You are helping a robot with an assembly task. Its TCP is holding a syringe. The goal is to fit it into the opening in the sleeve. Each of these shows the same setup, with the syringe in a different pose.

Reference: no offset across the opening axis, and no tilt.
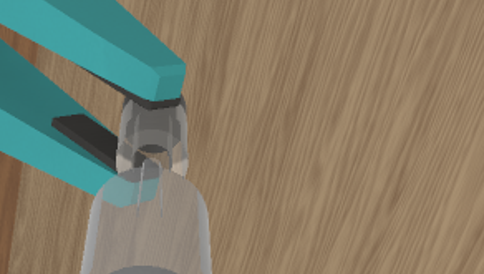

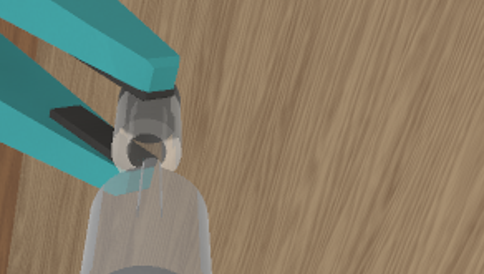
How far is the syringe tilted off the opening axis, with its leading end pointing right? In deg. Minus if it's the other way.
0
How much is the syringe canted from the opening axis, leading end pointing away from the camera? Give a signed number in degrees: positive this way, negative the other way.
0
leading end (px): (151, 166)

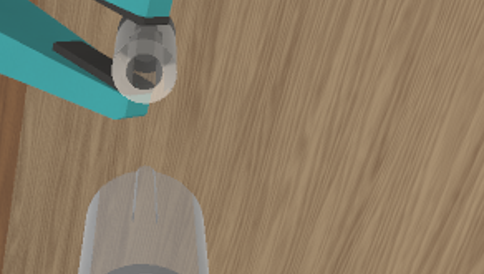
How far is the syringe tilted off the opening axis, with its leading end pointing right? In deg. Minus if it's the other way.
-1
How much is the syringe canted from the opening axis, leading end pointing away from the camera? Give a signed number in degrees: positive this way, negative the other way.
1
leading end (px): (145, 174)

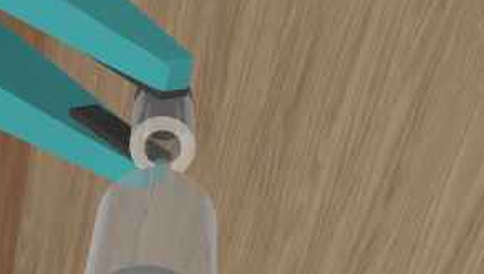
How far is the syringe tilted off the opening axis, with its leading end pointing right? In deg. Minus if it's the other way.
2
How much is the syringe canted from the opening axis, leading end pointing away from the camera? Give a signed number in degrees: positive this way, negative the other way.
0
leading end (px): (162, 167)
